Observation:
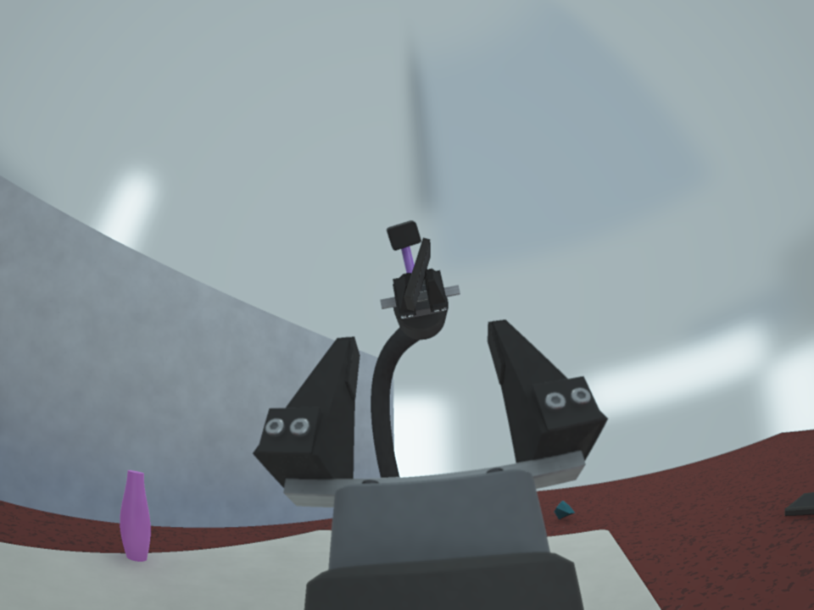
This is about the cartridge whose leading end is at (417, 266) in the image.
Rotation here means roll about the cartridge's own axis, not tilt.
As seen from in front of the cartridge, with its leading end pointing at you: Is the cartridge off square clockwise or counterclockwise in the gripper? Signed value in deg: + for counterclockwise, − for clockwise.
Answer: -27.2
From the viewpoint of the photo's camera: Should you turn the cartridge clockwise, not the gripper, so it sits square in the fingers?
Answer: no
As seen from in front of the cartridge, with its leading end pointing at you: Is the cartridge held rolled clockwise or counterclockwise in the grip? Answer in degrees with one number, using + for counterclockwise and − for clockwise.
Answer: -27.2
